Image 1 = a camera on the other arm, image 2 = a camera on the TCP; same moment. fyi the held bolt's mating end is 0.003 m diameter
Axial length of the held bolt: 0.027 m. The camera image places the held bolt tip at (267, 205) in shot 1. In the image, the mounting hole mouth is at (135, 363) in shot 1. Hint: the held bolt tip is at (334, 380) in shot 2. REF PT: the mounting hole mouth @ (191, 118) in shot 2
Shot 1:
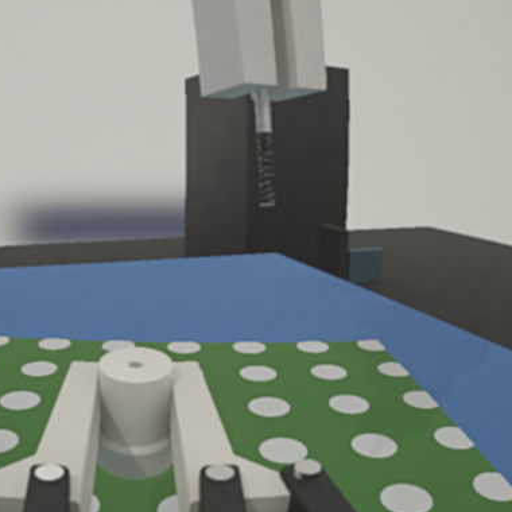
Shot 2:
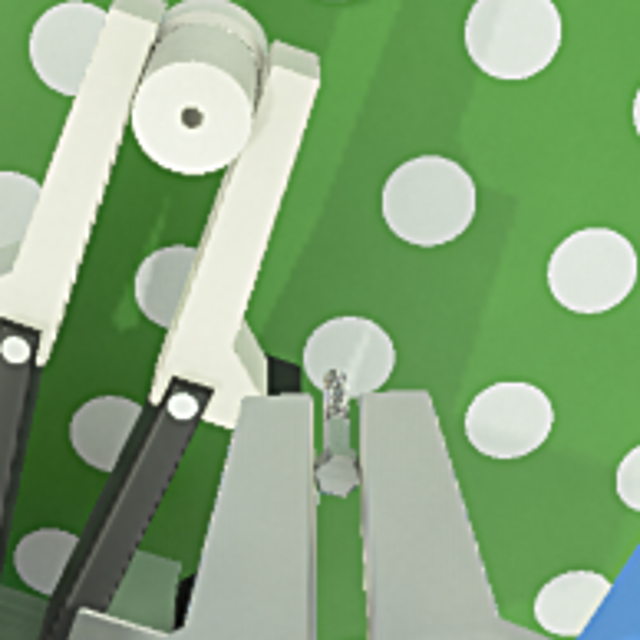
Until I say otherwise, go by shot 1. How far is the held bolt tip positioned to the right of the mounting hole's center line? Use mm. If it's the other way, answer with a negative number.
26.8
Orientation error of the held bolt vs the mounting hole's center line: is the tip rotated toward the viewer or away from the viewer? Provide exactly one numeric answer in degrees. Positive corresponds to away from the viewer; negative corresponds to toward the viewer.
-10
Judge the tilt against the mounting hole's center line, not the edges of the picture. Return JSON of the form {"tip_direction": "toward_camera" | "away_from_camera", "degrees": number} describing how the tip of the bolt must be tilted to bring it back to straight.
{"tip_direction": "away_from_camera", "degrees": 10}
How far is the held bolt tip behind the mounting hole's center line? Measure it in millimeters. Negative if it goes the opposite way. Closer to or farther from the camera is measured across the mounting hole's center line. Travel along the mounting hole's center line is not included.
-6.8
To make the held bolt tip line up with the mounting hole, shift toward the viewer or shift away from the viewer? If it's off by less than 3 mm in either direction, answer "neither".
away
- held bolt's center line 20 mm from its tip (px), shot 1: (262, 105)
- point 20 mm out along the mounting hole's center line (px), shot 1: (136, 285)
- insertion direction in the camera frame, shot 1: [-0.01, 0.96, 0.27]
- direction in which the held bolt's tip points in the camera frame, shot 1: [0.05, 0.99, 0.10]
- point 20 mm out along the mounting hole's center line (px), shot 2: (177, 174)
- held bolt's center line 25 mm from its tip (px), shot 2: (337, 468)
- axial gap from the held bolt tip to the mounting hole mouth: 40.8 mm
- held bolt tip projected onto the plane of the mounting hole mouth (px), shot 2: (333, 232)
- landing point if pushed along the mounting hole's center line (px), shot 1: (250, 384)
